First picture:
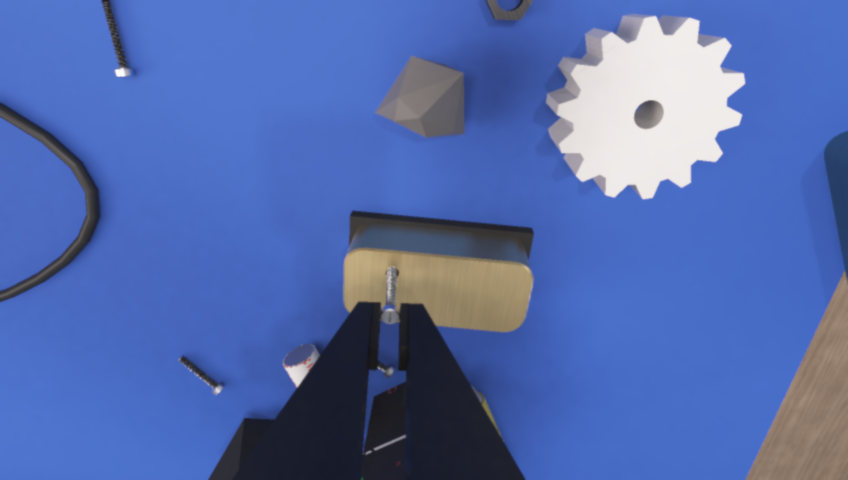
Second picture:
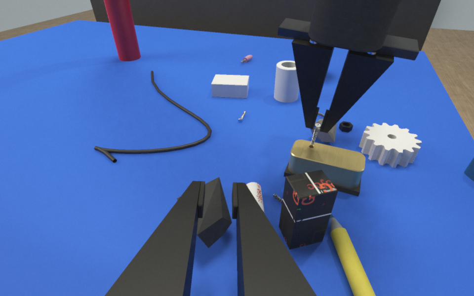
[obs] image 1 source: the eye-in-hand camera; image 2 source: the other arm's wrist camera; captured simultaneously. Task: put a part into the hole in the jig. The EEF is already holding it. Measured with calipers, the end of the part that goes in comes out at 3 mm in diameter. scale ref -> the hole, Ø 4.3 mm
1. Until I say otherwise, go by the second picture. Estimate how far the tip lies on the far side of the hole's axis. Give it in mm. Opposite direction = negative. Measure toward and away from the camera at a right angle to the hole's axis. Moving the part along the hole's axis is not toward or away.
2.3

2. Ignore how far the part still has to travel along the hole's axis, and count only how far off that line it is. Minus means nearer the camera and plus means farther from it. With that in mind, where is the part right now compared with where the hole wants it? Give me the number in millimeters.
+2.3 mm

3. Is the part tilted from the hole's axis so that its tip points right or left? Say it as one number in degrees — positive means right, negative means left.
-4.2

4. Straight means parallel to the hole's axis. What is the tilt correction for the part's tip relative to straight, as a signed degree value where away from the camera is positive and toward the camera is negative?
-7.6°

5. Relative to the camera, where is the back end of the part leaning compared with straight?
Toward the camera

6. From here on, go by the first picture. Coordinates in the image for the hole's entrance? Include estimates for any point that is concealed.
[392, 273]

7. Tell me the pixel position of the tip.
[392, 269]

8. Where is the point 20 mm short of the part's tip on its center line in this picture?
[390, 311]

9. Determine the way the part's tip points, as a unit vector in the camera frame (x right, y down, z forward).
[-0.03, -0.56, 0.83]

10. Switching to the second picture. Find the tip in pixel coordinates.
[312, 143]

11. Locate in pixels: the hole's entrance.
[311, 146]

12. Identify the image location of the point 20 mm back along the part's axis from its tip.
[317, 127]

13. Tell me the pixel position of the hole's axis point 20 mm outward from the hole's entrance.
[315, 128]

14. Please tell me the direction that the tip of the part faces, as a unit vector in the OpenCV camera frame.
[-0.02, 0.70, 0.71]

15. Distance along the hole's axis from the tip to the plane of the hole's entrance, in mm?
1.5 mm

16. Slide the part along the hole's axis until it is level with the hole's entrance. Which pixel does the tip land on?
[311, 145]

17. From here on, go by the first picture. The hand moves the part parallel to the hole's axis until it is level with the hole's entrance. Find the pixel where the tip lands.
[392, 267]

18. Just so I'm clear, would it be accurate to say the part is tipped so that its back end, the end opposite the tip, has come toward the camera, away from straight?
No

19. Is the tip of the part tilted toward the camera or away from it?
toward
